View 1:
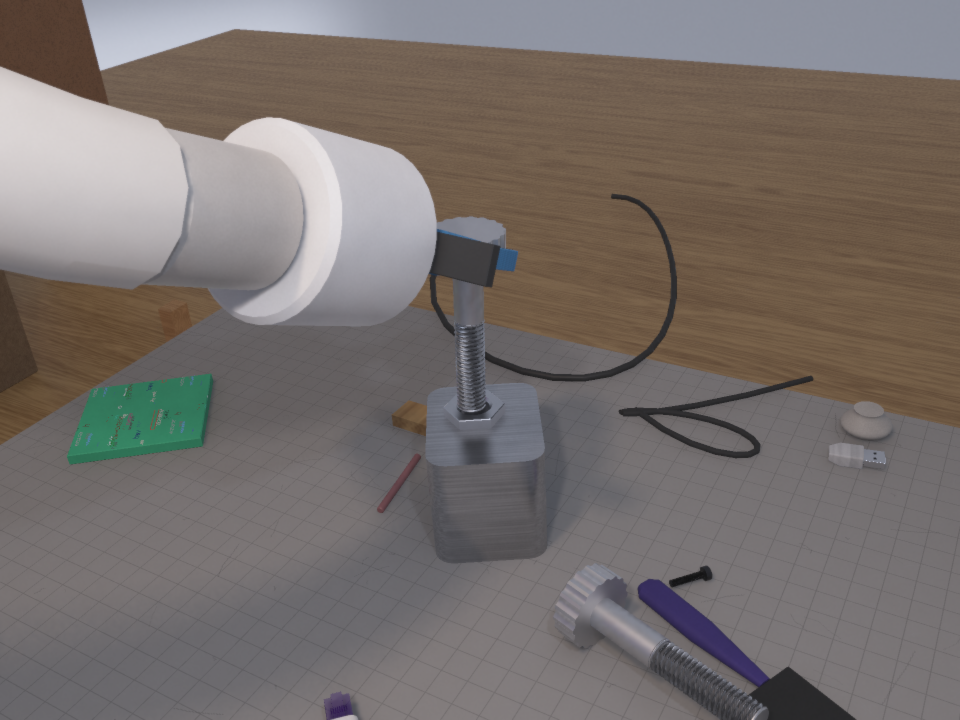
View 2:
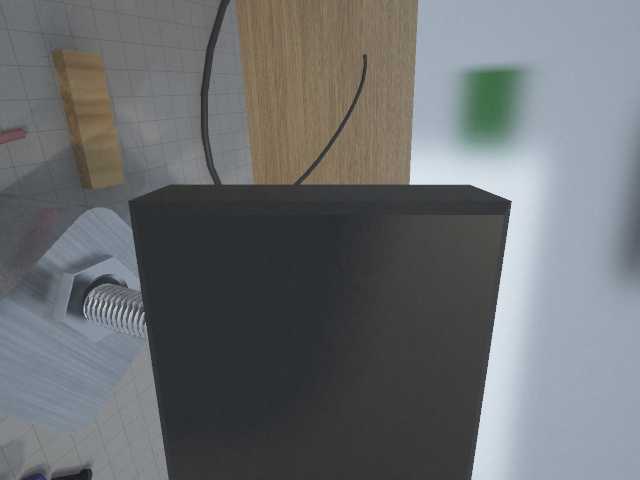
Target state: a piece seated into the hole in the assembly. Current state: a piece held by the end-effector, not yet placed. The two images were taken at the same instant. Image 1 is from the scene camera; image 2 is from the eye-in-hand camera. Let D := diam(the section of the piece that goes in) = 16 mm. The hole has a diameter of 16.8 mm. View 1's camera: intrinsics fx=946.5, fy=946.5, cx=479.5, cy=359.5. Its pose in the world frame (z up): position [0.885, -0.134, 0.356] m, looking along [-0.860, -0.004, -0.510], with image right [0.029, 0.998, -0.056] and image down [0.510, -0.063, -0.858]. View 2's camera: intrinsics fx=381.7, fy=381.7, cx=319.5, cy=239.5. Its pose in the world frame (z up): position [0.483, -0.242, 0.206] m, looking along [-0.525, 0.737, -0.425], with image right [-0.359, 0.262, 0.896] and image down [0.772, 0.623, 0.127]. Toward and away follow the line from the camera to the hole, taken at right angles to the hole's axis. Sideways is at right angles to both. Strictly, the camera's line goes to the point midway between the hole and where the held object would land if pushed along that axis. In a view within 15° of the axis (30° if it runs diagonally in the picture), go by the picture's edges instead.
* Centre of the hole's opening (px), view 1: (474, 404)
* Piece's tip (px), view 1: (471, 405)
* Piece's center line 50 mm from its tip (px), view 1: (469, 322)
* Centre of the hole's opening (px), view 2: (106, 299)
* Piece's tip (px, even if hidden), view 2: (102, 303)
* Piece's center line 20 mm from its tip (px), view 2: (140, 314)
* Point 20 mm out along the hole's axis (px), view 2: (142, 309)
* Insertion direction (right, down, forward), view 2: [-0.90, -0.13, 0.43]
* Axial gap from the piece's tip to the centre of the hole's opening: 1.6 mm
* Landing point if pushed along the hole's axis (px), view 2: (99, 302)
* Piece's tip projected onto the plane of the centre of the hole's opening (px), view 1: (471, 407)
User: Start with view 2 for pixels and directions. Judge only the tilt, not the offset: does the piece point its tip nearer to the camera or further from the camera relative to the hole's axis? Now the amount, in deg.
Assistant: Nearer, 2°
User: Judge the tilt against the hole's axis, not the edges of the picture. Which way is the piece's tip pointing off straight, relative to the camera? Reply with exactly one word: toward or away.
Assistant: toward
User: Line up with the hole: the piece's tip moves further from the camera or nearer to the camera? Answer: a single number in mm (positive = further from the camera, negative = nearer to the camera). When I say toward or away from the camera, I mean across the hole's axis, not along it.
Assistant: 2.0
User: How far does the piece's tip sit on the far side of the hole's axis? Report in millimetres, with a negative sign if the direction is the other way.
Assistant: -2.0
